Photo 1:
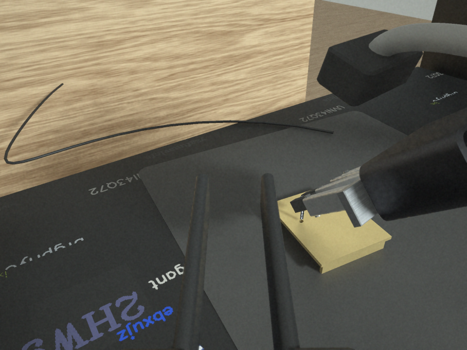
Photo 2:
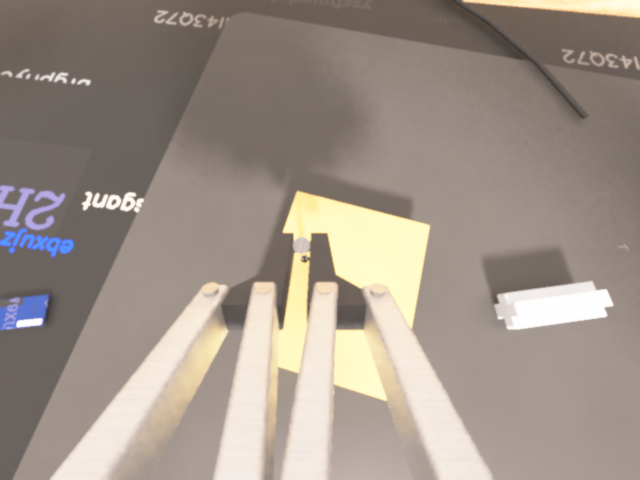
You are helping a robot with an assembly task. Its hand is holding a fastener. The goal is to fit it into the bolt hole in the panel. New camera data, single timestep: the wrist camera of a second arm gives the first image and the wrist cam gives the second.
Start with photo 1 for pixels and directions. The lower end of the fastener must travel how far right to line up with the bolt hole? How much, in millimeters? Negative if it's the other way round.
-0.2
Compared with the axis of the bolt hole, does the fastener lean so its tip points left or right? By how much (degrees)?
0 degrees
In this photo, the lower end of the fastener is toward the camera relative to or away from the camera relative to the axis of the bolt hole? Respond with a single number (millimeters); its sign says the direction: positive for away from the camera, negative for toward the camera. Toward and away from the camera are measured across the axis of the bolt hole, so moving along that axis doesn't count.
-0.1
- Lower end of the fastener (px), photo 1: (301, 218)
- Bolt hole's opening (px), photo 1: (301, 221)
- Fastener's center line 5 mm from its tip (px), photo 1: (302, 214)
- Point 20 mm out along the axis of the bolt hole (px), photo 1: (303, 202)
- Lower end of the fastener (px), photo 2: (304, 257)
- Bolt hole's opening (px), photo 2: (304, 258)
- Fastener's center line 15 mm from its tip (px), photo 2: (302, 249)
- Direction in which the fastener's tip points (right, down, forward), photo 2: [0.00, 0.28, 0.96]
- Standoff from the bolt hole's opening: 2.9 mm
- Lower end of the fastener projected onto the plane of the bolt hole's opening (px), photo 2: (304, 259)
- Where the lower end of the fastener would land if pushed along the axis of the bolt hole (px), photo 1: (301, 221)
